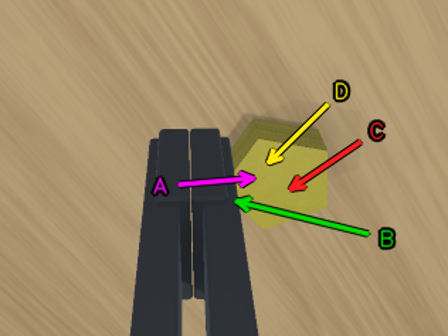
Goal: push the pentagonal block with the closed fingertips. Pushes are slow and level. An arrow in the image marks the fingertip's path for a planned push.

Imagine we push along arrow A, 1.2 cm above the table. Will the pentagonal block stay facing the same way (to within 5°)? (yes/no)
yes

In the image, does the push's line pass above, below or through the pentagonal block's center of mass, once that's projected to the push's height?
Through it

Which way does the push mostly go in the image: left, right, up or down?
right

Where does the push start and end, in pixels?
From [180, 184] to [252, 178]
